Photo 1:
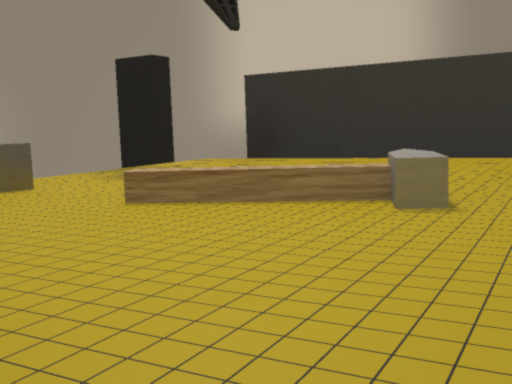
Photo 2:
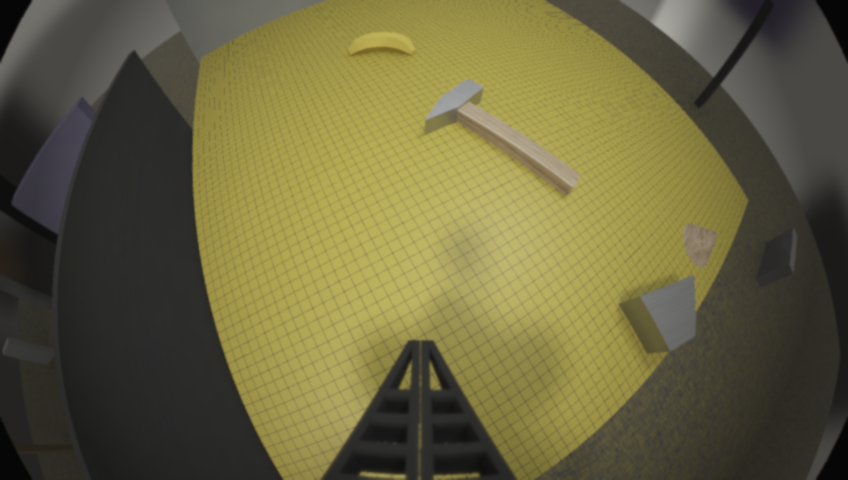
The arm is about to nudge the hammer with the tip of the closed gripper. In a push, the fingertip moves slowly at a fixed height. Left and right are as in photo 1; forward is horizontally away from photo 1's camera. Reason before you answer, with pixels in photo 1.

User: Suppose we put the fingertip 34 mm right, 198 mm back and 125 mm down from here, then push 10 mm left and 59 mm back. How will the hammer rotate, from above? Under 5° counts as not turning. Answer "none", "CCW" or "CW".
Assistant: Center of mass: (397, 176)
Path: (283, 168) to (270, 176)
Looking along the push, its line passes 70 mm right of the center of mass.
Pushing on the right turns it counterclockwise.
Answer: CCW
